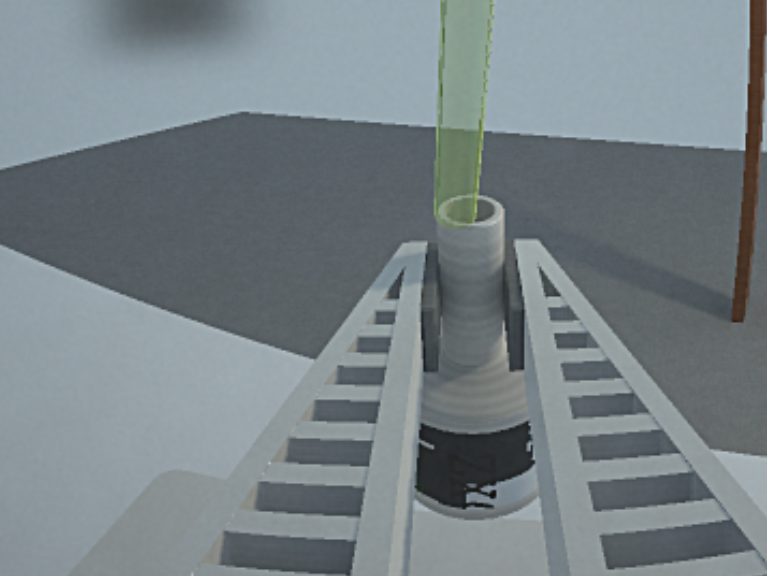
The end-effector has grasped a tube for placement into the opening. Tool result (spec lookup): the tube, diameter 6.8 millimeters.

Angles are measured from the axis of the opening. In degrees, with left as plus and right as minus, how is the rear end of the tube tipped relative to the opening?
-4°

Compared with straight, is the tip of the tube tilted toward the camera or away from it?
The tip is tilted 18° away from the camera.

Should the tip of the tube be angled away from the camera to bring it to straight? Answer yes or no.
no

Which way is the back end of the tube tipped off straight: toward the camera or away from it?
The back end is tipped toward the camera.

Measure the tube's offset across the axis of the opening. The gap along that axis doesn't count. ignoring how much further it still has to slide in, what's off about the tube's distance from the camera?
it's too close

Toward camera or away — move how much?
7.9 mm away from the camera.

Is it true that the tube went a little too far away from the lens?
No

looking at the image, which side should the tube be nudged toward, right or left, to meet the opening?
right

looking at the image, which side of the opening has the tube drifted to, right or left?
left
